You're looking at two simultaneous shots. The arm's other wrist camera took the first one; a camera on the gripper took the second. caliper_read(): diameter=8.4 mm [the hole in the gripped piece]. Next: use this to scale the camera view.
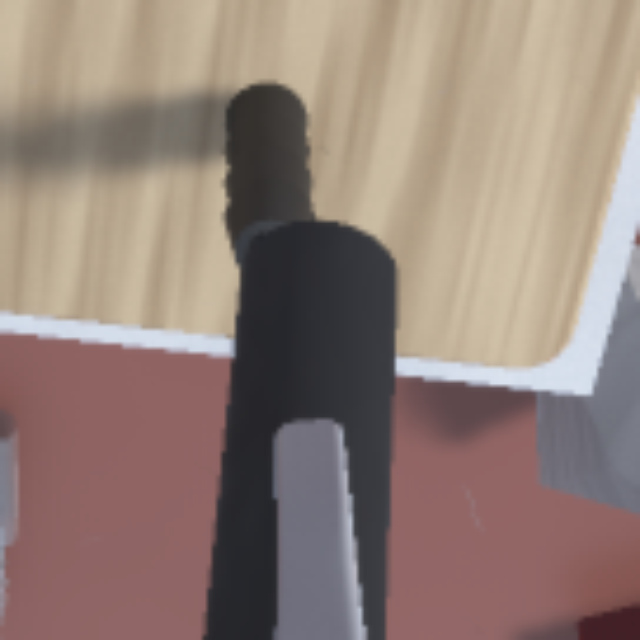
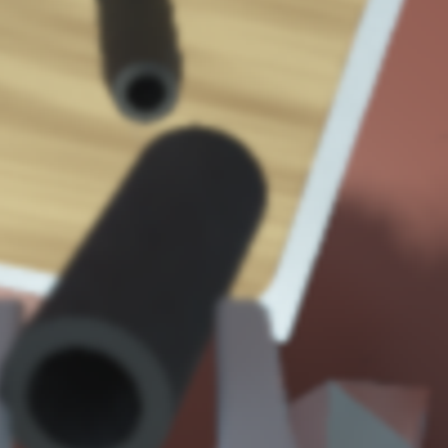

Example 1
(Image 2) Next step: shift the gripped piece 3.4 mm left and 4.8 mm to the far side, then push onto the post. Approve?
Not yet. That move goes the wrong way. Swing the gripped piece's tail end 14° right and 9° to the far side, pivoting on its leading end. Move the gripped piece 3.4 mm left and 4.8 mm to the near side. Then slide it straight on.
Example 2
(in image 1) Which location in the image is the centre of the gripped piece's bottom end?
(319, 273)
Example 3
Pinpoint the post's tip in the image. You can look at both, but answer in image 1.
(270, 252)
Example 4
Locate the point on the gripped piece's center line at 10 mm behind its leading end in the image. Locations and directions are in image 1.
(312, 367)
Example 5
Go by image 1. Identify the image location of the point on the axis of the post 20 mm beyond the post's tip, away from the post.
(274, 379)
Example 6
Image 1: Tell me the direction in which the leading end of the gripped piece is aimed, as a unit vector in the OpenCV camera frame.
[0.08, -0.78, 0.62]
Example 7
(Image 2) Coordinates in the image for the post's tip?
(145, 93)
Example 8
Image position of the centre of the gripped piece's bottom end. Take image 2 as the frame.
(199, 190)
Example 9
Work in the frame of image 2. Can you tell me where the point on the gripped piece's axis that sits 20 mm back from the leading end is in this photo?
(151, 278)
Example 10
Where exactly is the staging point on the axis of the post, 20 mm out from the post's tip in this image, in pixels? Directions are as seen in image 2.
(159, 193)
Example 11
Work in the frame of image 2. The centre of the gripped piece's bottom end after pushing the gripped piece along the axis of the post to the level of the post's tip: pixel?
(189, 134)
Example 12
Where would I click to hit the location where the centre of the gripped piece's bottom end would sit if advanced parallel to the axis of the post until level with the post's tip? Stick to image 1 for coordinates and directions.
(314, 204)
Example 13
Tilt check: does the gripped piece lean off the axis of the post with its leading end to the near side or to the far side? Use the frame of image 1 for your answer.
near side
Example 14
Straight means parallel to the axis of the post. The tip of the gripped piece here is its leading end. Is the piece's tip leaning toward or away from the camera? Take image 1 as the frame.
It's leaning toward the camera.
